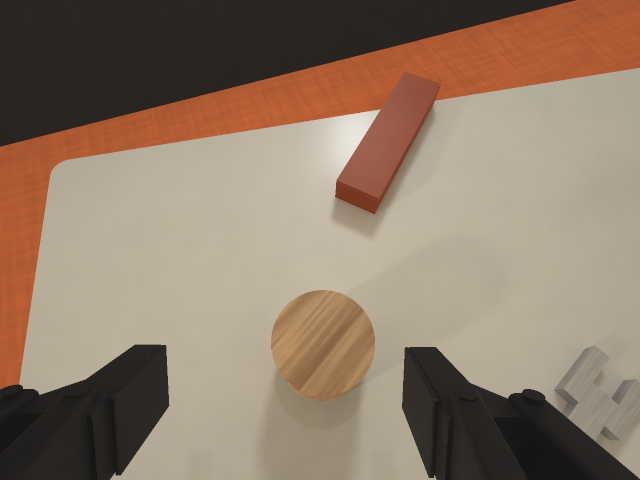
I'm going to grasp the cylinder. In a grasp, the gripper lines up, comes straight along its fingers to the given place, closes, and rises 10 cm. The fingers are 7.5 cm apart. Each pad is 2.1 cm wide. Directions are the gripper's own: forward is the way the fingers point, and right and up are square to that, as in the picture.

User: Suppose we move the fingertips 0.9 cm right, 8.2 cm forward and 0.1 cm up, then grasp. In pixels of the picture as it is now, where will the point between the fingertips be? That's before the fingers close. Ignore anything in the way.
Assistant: (315, 297)

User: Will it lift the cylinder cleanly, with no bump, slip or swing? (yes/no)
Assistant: yes
